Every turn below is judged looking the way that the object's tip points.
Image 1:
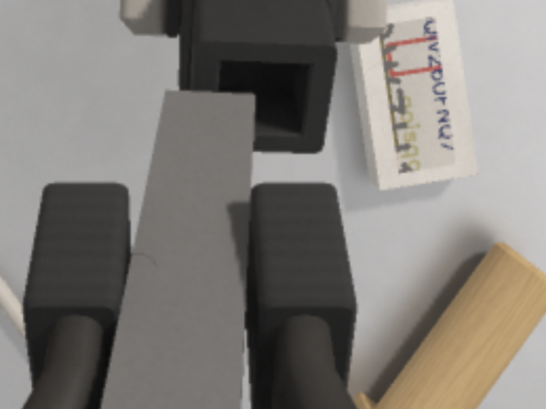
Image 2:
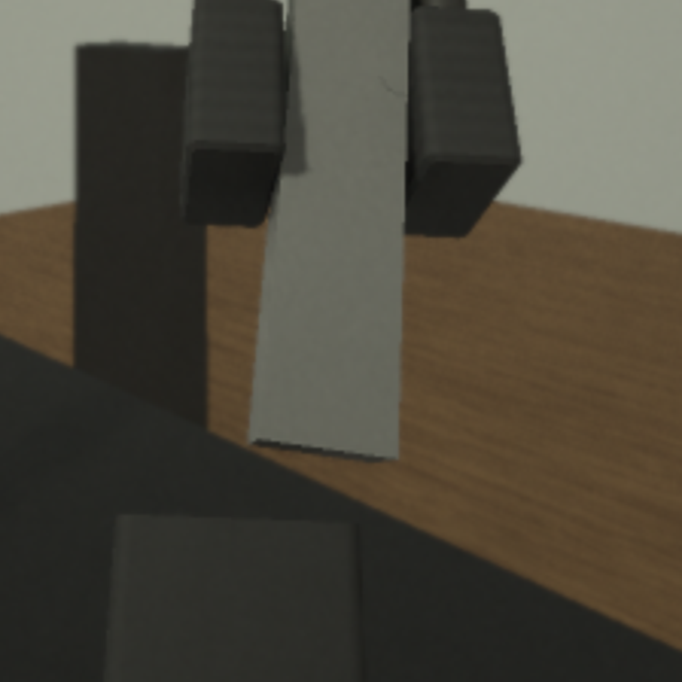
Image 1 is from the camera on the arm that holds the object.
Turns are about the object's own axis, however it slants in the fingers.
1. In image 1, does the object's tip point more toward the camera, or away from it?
away
